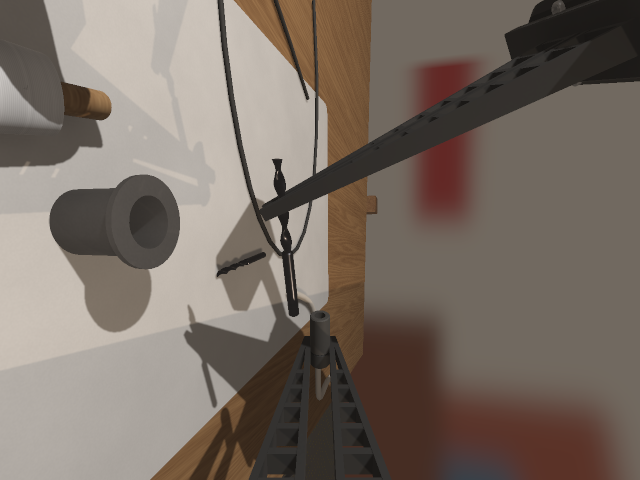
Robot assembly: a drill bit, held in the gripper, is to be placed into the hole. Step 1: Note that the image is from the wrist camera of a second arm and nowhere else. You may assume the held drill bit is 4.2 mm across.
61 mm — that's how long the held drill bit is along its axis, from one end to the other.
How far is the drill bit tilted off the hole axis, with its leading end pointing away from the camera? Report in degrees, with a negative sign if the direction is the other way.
2
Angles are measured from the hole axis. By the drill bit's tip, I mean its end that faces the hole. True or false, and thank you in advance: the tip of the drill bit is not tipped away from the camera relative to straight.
False
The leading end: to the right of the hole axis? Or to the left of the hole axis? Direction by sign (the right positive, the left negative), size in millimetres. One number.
-10.3
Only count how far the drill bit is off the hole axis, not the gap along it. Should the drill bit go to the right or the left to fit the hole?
It should go to the right.
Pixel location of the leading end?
(294, 314)
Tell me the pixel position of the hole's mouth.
(319, 315)
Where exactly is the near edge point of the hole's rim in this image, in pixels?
(320, 318)
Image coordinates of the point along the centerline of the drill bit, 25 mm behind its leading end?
(287, 257)
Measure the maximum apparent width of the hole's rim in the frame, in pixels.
11
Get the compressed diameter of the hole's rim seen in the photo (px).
6
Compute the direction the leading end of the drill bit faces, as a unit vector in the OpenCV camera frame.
[0.06, 0.92, 0.39]
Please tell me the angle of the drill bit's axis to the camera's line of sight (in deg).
56
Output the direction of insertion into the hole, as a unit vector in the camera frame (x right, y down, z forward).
[0.00, 0.93, 0.36]
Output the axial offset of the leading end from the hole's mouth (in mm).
1.0
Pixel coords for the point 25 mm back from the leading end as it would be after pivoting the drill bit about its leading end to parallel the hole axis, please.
(292, 256)
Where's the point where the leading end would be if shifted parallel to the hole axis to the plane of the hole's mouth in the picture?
(294, 316)
